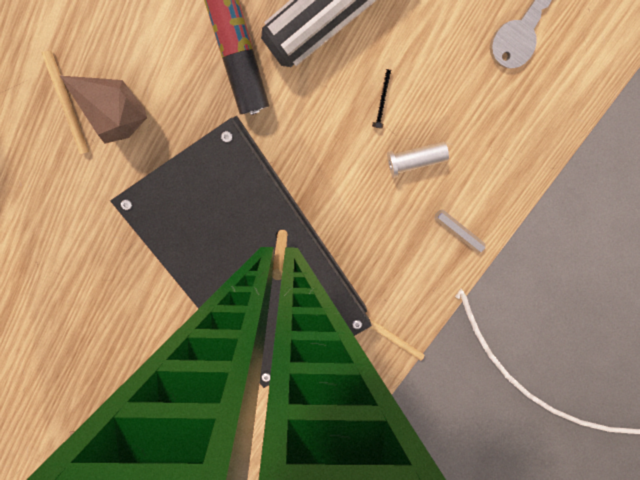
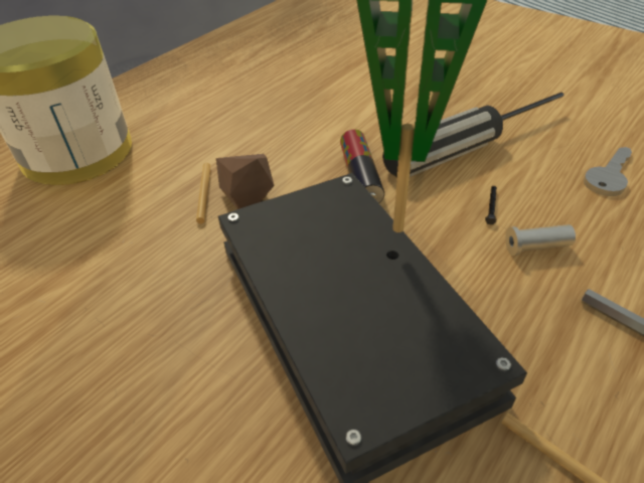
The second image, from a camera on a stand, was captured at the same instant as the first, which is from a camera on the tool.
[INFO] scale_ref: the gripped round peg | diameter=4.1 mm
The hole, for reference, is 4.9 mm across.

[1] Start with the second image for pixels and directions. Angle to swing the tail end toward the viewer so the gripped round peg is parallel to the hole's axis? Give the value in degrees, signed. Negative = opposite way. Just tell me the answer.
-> 0.0
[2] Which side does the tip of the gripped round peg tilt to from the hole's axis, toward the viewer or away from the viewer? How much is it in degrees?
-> 0.0 deg
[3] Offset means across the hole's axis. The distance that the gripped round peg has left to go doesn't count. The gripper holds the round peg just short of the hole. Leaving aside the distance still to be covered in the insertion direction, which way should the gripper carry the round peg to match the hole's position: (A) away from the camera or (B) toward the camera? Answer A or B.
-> B
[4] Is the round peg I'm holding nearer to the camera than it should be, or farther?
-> It's farther than it should be.
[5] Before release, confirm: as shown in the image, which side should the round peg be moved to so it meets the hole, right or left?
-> Left
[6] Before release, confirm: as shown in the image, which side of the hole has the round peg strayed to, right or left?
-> Right
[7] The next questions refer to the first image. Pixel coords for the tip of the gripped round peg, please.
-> [282, 234]
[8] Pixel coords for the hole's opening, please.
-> [280, 235]
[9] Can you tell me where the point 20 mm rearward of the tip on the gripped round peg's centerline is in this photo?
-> [280, 249]
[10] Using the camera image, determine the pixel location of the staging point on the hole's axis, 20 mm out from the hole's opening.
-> [278, 250]
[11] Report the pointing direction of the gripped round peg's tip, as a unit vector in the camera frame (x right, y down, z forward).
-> [-0.04, -0.32, 0.95]
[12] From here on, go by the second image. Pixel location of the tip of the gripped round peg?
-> [398, 228]
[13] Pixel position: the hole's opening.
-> [392, 255]
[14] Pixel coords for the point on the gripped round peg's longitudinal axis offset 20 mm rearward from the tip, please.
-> [402, 187]
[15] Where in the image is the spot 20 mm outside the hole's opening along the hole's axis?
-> [396, 217]
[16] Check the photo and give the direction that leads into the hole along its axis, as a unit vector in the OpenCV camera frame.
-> [0.03, 0.71, 0.70]
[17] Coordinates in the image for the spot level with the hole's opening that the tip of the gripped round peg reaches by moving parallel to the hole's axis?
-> [396, 248]
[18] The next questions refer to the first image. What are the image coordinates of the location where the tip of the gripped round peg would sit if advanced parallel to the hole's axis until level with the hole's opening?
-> [283, 227]
